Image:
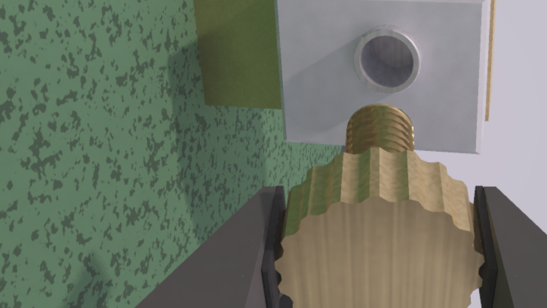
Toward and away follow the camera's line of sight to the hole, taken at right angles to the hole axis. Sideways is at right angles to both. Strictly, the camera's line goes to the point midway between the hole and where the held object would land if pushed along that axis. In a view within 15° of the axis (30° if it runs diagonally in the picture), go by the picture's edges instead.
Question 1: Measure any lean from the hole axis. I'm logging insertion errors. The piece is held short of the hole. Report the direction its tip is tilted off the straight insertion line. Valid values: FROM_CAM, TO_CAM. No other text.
TO_CAM
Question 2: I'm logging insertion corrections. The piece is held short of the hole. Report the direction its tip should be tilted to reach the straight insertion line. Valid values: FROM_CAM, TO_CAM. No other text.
FROM_CAM
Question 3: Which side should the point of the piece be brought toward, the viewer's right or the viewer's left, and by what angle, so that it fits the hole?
The viewer's right, 15°
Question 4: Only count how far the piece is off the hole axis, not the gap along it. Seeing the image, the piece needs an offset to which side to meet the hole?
The left
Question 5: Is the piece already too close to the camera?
Yes
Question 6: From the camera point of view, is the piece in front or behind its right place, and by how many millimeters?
In front, 4 mm
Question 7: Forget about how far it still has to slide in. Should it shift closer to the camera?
No
